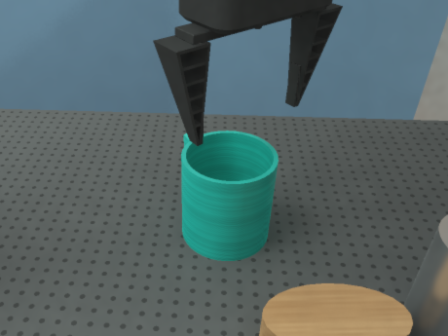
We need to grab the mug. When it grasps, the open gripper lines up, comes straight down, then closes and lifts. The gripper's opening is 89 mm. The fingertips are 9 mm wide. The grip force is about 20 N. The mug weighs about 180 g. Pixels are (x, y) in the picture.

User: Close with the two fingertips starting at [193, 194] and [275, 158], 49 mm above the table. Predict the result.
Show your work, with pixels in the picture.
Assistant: Way in: a finger hits the mug at [187, 163].
Answer: A finger hits the mug on the way in.
